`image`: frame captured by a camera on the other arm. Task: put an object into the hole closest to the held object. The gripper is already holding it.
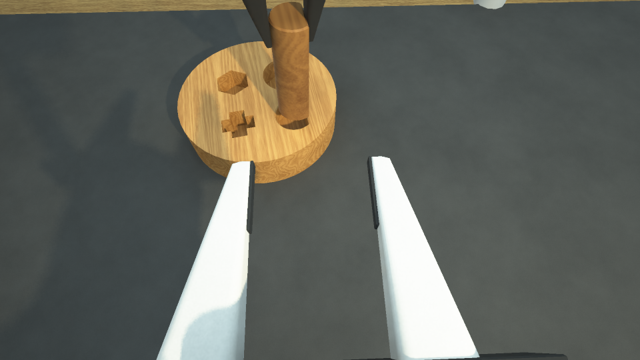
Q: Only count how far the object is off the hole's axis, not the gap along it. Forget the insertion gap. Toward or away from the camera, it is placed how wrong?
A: Too much toward the camera
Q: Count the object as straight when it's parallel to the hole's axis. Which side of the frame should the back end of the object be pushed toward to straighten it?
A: Left
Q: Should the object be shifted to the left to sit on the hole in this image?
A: Yes
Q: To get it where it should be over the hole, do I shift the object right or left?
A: left
